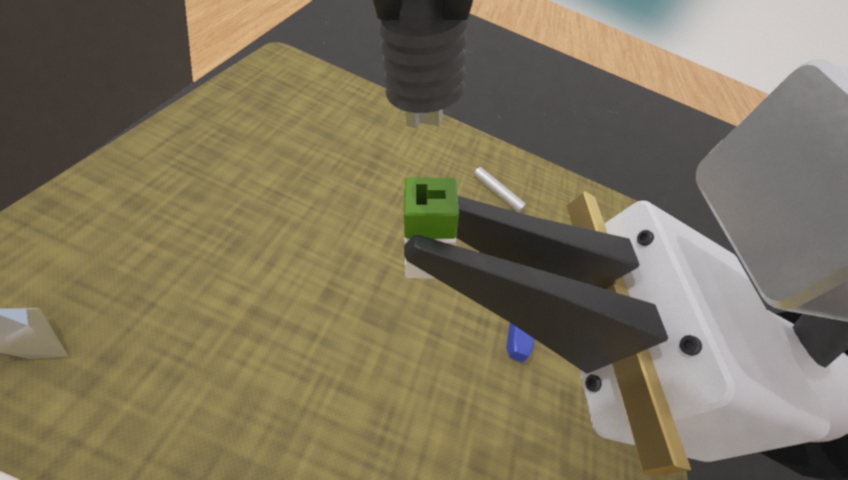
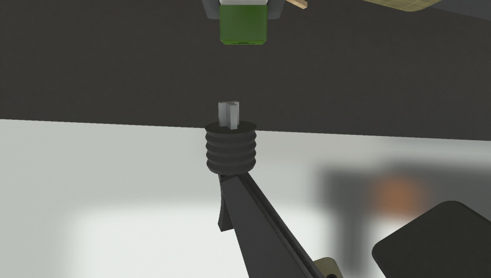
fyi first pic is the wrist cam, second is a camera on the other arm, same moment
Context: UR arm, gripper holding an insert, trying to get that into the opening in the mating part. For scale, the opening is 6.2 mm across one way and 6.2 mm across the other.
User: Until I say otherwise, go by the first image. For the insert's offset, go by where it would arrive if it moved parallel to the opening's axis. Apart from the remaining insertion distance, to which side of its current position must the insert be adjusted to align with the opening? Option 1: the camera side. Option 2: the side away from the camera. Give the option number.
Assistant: 1
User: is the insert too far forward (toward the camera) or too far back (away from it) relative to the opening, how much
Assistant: too far back, 3.5 mm
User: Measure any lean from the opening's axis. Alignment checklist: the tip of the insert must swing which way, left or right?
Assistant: left
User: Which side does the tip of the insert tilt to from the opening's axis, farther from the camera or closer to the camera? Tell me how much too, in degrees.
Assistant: 0°
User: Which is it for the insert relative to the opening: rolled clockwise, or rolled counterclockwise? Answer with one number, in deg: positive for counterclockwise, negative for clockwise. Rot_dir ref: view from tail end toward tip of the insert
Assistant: -20
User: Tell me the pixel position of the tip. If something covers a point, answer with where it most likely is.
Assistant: [426, 120]
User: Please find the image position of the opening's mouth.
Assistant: [430, 194]
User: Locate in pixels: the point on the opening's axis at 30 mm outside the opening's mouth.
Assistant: [435, 58]
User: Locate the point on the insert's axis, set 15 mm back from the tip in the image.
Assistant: [423, 42]
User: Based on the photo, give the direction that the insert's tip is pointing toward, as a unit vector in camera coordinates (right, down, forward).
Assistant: [0.04, 0.64, 0.76]
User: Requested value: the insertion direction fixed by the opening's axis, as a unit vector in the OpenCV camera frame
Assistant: [0.00, 0.64, 0.77]
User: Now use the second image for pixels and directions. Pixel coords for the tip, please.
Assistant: [230, 103]
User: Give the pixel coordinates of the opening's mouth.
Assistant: [243, 43]
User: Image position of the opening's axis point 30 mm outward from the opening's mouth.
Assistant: [243, 152]
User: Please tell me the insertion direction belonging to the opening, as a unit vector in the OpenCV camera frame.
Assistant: [0.00, -0.96, -0.27]
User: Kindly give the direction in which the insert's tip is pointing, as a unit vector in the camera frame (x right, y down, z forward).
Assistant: [0.00, -0.95, -0.31]
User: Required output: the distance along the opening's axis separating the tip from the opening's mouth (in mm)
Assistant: 15.8
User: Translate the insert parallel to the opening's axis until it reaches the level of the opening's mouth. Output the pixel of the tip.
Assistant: [230, 43]
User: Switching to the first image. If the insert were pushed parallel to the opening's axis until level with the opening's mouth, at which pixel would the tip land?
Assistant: [425, 182]
